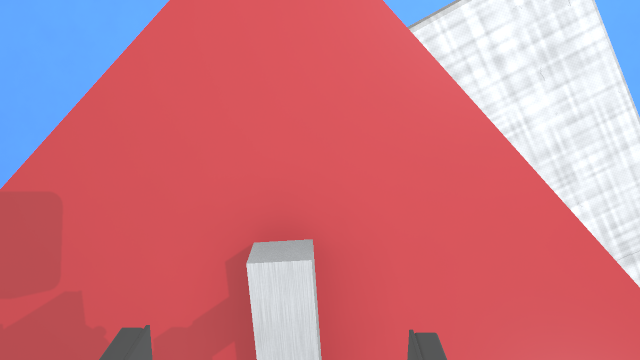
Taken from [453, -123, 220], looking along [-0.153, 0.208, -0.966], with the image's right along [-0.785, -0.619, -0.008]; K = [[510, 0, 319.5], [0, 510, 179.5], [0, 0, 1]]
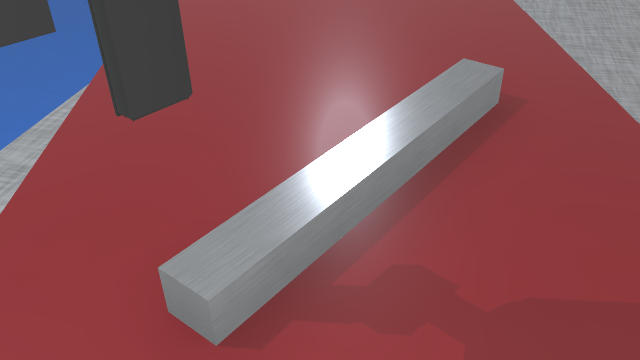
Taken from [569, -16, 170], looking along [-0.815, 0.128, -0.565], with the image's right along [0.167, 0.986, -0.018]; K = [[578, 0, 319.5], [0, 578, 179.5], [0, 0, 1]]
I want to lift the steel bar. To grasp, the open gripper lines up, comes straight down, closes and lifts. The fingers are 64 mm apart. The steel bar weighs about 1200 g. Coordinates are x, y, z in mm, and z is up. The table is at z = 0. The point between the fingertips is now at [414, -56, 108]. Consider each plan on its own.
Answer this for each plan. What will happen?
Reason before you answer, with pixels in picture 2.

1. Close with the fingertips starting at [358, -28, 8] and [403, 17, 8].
Open fingertips: [222, 219] and [340, 274]
Their height above the table: 8 mm
Way in: clear.
The fingers overlap it by 15 mm from their tips.
Width at the pads: 28 mm
Once gripped, the pads press on it head-on.
Weight: about 1200 g
Center of mass: [373, 163], 73 mm horizontally from the middle of where it's gripped
That's more twist than the pads can resist.
Answer: It swings in the fingers, since they grip too far from its center of mass.

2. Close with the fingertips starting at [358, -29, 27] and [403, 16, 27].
Open fingertips: [215, 183] and [338, 237]
Their height above the table: 27 mm
Way in: clear.
Between the pads: nothing. They close 4 mm short of it.
Answer: The fingers miss it, and close on air.

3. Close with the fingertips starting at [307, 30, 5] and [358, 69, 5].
Open fingertips: [329, 152] and [428, 199]
Their height above the table: 5 mm
Way in: clear.
The fingers overlap it by 18 mm from their tips.
Width at the pads: 28 mm
Once gripped, the pads press on it about 5° from head-on.
Weight: about 1200 g
Center of mass: [373, 163], 1 mm horizontally from the middle of where it's gripped
The pads can hold that.
Answer: It's held firmly, and lifts cleanly.
